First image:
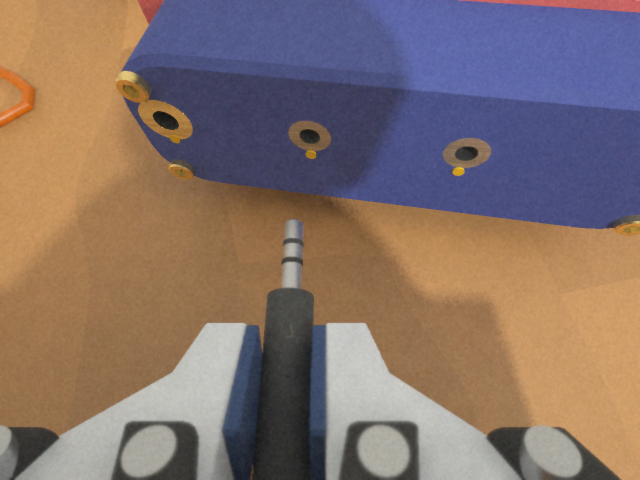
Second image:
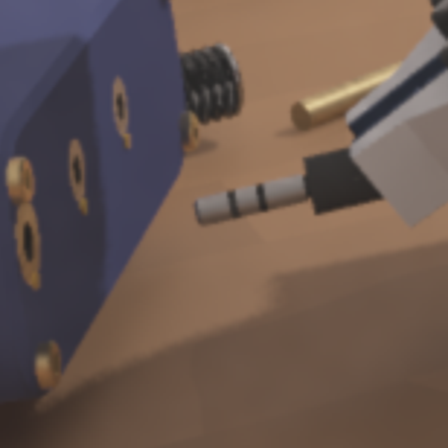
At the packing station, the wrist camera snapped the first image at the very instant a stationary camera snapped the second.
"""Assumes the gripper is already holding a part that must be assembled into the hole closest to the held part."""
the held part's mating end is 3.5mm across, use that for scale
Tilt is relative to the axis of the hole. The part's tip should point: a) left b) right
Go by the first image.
b
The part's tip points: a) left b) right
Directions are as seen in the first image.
a
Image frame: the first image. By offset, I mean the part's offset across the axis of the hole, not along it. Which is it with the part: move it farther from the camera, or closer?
Move it closer to the camera, 6.9 mm.
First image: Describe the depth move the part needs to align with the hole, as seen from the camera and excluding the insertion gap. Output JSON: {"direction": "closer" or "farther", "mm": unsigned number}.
{"direction": "closer", "mm": 6.9}
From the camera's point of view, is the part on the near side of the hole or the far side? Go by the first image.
The far side.
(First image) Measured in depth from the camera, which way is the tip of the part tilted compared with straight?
Away from the camera
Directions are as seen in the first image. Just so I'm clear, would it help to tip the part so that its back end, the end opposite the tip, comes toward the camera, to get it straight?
No
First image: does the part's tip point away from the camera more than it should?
yes
